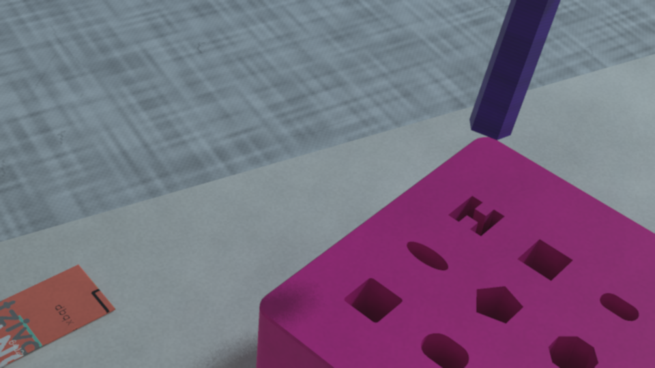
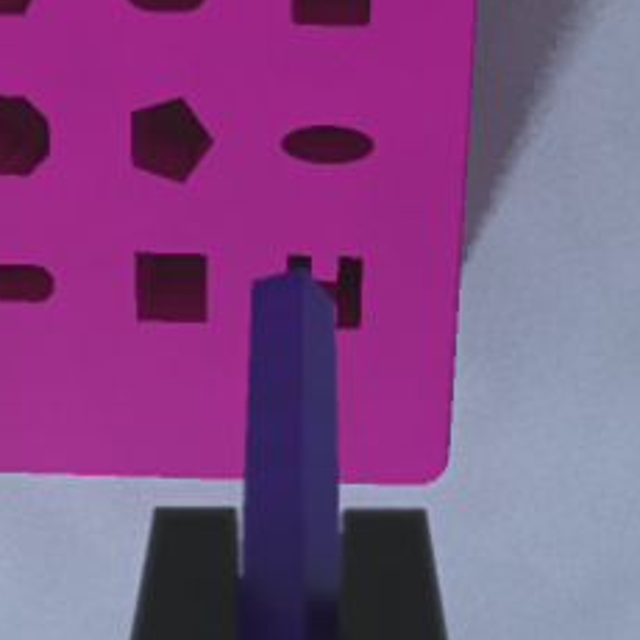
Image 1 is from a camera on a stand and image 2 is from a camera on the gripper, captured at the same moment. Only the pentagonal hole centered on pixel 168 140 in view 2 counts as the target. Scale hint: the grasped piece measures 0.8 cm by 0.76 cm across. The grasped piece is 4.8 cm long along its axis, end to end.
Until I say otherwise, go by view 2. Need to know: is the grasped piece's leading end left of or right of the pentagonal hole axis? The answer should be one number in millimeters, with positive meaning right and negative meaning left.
15.9
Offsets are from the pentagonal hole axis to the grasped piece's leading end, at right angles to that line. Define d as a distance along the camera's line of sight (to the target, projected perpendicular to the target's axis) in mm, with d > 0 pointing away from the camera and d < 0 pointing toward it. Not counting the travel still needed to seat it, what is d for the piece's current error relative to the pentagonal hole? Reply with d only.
3.2
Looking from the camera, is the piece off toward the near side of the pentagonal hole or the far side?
Far side
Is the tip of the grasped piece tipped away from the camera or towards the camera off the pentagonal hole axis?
towards
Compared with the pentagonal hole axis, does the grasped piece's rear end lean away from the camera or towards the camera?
away
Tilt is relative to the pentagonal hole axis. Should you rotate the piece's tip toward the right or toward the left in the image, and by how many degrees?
Toward the right, 7.4°
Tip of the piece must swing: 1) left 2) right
2
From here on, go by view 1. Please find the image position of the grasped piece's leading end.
[488, 129]
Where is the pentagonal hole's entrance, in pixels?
[497, 303]
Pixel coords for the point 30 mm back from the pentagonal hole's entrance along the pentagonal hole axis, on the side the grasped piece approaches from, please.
[531, 187]
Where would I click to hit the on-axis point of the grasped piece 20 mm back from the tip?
[525, 26]
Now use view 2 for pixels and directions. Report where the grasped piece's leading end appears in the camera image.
[288, 302]
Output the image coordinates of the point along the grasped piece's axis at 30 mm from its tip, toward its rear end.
[286, 533]
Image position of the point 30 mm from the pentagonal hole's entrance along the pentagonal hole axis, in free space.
[129, 218]
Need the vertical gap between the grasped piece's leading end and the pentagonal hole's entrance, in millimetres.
29.6 mm
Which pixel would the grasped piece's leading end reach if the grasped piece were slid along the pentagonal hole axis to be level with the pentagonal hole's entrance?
[302, 214]
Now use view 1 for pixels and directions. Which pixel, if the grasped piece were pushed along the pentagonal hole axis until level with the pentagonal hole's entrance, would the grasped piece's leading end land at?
[461, 243]
